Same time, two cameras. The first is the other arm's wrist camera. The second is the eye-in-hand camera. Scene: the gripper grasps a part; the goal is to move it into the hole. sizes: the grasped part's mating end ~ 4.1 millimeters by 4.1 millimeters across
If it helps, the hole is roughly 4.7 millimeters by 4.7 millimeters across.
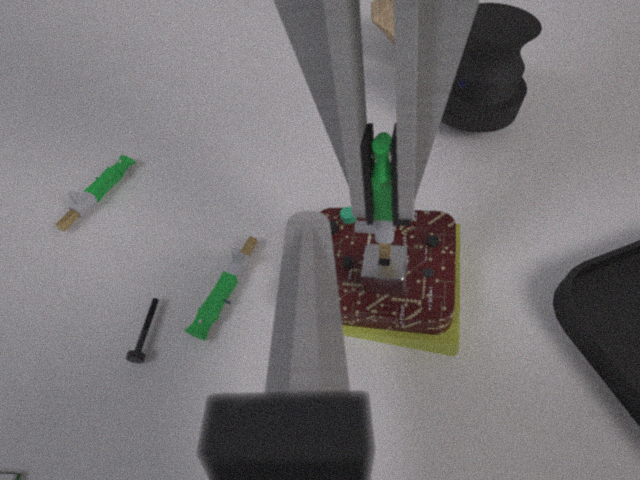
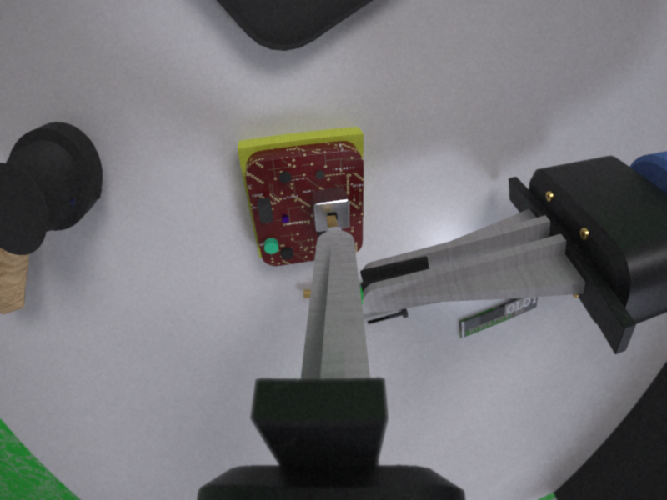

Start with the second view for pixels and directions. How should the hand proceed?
Swing the part's rear end 3 degrees right and 3 degrees to the far side, pivoting on its leading end. Move the part 1 mm right and 1 mm to the far side. Then push it straight in.
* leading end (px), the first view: (385, 254)
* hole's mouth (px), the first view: (384, 260)
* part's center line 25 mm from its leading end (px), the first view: (383, 209)
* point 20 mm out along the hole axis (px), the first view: (380, 228)
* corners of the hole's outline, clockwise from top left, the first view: (378, 255), (390, 256), (389, 266), (377, 265)
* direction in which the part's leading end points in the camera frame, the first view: [0.14, 0.66, 0.73]
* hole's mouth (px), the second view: (332, 216)
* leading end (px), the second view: (331, 219)
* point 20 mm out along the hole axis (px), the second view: (340, 243)
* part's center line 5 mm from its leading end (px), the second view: (332, 225)
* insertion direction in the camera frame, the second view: [-0.19, -0.64, 0.74]
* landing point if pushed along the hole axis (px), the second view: (330, 216)
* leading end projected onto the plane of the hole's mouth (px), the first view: (385, 258)
